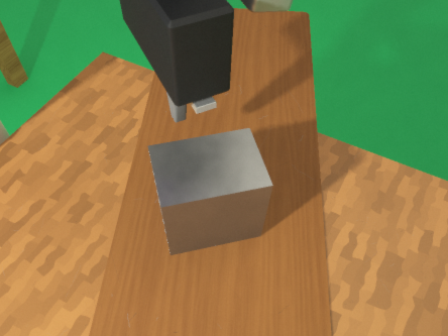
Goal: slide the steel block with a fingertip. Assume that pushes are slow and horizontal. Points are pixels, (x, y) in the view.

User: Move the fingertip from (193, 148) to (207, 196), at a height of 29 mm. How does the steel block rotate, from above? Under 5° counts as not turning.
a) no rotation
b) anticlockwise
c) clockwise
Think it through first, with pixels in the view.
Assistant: In the view, it goes mostly down.
The center of mass is at (208, 194). Projected to the push's height, it's at (208, 201).
The push's line passes through the center of mass.
Pushing down, through the center of mass, slides it with almost no turn.
Answer: a
